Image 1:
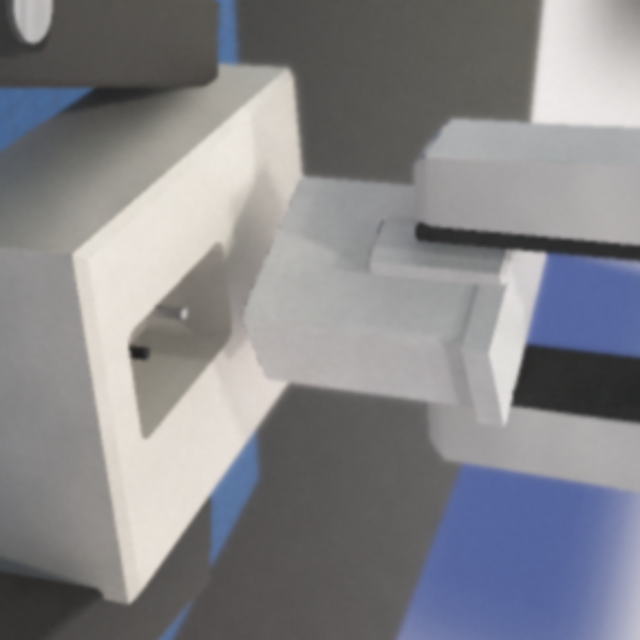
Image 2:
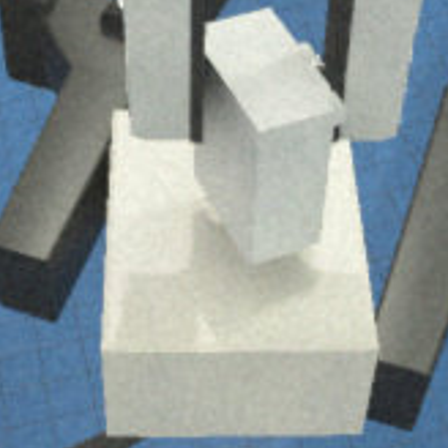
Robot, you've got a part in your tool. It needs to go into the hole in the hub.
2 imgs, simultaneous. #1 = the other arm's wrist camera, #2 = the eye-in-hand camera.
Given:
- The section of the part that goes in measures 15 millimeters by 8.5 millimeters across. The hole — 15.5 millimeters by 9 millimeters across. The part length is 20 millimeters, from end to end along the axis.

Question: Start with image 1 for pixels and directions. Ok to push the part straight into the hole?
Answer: No. Turn the part 22.3 degrees clockwise, as seen from its back end. Move the part 5 mm down in the image and 8 mm towards the camera. Then slide it straight in.

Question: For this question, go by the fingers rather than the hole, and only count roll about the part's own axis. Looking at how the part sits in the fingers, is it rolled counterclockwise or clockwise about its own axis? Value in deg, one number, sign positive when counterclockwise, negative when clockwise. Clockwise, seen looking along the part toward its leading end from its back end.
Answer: +22.3

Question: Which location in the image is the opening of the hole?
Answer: (184, 335)

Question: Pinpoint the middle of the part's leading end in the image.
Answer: (282, 275)

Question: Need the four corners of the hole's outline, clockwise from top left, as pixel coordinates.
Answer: (221, 236), (233, 335), (142, 445), (126, 336)

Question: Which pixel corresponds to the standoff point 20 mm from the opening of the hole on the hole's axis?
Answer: (438, 368)

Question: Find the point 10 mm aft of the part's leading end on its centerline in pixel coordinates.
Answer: (400, 288)

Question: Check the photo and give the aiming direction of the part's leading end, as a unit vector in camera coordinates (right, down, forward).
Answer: [-0.94, -0.05, 0.33]

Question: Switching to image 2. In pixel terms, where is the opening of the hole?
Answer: (245, 173)

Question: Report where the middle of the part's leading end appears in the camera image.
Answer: (255, 208)

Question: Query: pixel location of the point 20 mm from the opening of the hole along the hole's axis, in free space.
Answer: (253, 34)

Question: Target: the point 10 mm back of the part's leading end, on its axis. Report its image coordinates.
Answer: (260, 139)

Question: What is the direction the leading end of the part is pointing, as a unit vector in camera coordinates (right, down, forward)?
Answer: [0.00, 0.72, 0.69]

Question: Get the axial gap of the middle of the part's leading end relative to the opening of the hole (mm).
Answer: 4

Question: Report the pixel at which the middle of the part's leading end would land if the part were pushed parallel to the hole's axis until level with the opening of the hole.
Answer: (253, 234)

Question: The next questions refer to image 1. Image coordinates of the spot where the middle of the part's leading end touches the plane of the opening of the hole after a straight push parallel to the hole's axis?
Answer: (236, 270)

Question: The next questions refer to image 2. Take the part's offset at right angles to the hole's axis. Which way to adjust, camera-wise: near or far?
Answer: Far.

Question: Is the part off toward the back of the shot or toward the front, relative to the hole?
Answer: Toward the front

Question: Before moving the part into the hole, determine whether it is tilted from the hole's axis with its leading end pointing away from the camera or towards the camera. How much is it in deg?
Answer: 0.0 degrees
